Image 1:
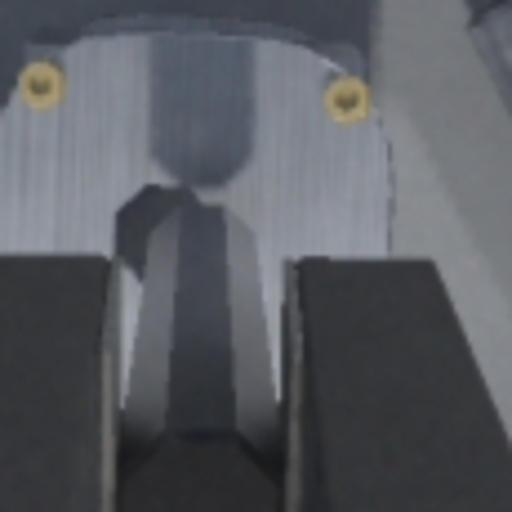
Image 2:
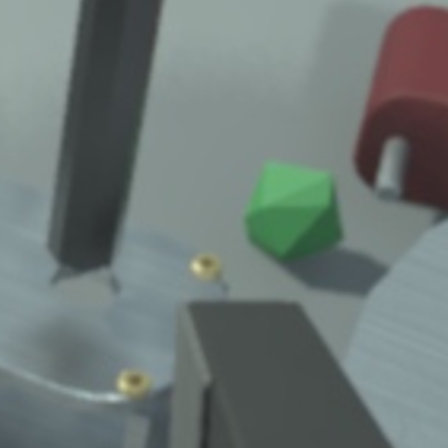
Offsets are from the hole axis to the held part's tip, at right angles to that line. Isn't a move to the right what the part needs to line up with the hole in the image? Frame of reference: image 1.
No
